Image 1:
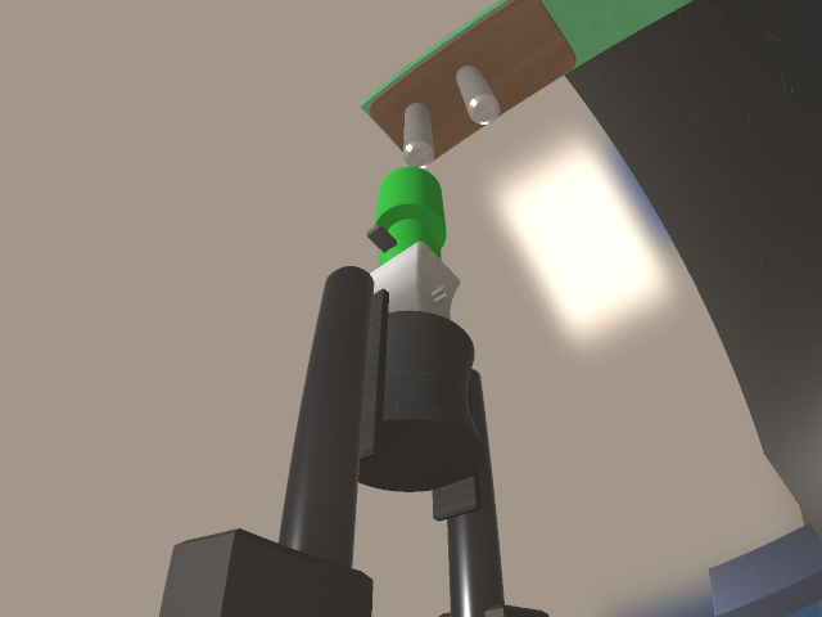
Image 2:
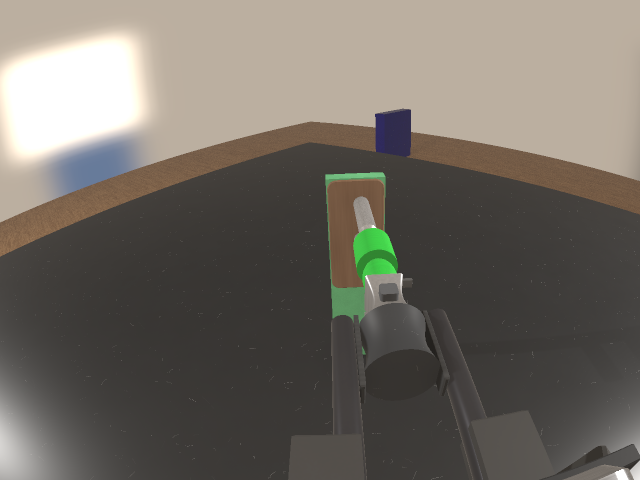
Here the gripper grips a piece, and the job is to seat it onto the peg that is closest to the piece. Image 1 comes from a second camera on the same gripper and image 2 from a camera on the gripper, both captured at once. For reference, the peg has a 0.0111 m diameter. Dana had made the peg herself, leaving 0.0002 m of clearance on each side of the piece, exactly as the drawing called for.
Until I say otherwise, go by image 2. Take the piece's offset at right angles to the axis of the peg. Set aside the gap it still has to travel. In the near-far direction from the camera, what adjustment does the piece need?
Move it farther from the camera.
